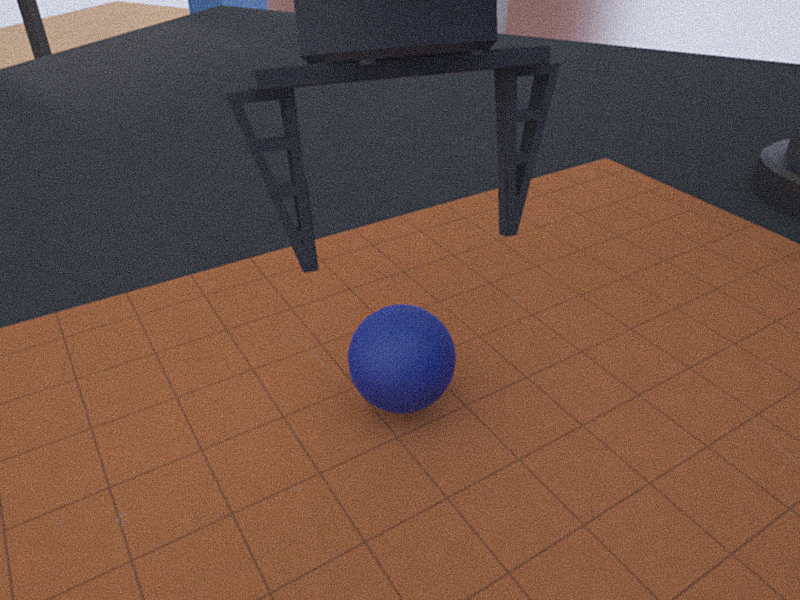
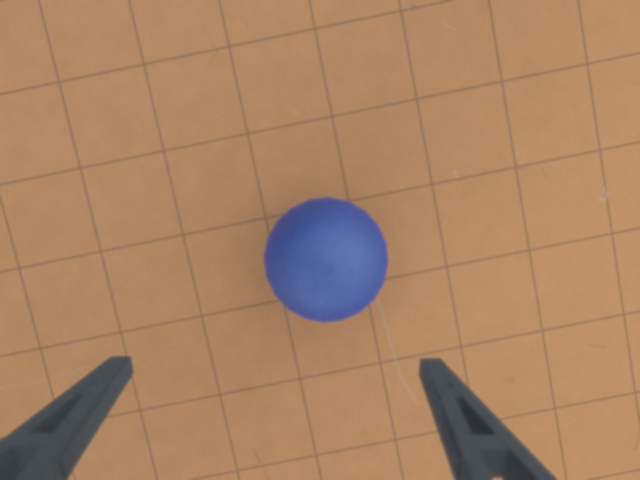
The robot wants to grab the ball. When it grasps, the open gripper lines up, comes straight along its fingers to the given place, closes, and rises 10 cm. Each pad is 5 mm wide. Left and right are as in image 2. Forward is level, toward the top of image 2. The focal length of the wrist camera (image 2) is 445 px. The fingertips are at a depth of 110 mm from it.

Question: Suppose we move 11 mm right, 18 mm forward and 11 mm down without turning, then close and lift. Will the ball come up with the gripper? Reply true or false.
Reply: false

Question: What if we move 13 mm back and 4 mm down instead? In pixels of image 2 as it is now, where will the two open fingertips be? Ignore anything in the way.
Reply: [140, 406] and [414, 407]

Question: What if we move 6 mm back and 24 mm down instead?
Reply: [165, 353] and [401, 355]

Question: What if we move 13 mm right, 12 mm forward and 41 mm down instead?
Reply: [219, 284] and [429, 285]
